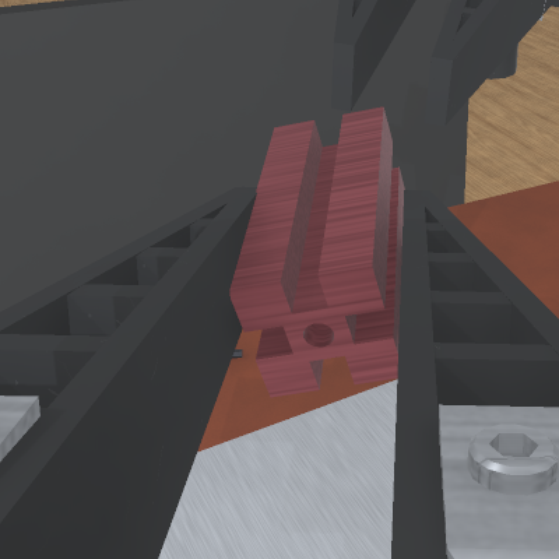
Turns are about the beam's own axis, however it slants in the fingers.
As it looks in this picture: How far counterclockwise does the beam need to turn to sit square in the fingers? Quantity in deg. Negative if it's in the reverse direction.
-13
